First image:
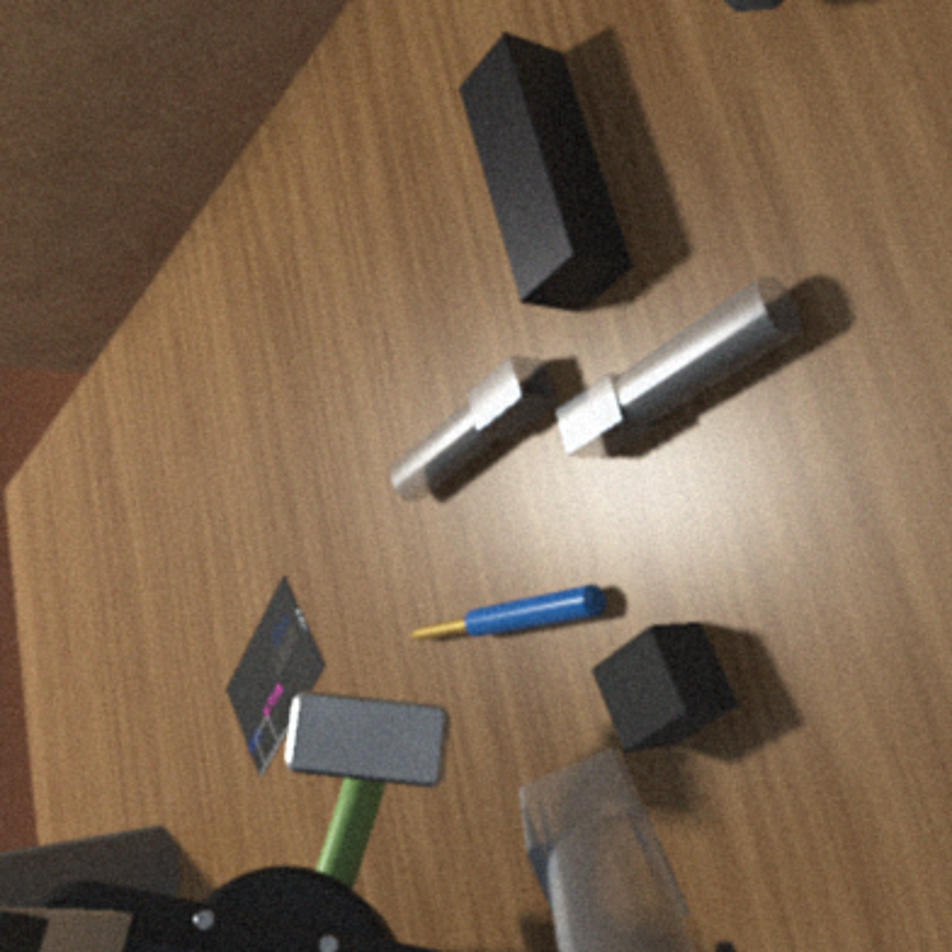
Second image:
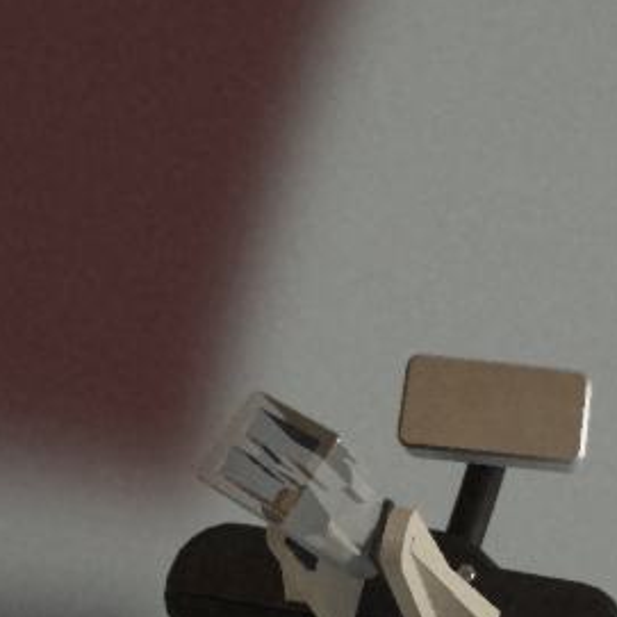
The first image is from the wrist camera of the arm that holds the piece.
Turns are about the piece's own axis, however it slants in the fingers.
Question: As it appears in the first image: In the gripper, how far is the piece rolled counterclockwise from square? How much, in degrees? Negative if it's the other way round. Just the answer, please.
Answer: 19
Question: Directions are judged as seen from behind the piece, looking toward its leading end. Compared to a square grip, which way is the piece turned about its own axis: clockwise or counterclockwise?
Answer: counterclockwise
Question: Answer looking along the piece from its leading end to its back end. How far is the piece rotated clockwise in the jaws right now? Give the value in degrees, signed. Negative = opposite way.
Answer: 19
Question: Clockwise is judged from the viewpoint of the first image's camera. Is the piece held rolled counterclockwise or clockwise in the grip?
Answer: counterclockwise
